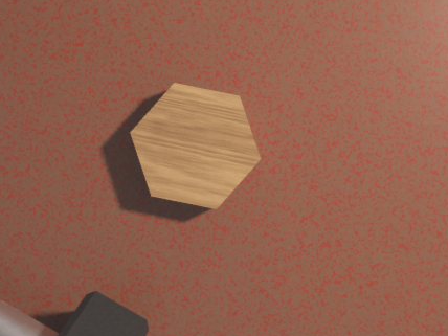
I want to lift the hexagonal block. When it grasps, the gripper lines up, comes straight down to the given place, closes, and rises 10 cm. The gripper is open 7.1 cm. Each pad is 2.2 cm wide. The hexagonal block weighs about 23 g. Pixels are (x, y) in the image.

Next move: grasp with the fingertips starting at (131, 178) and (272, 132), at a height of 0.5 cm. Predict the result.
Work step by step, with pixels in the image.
Way in: clear.
The fingers overlap it by 1.0 cm from their tips.
Width at the pads: 5.3 cm
Once gripped, the pads press on it head-on.
Weight: about 23 g
Center of mass: (196, 146), 0.5 cm horizontally from the middle of where it's gripped
The pads can hold that.
Answer: It's held firmly, and lifts cleanly.
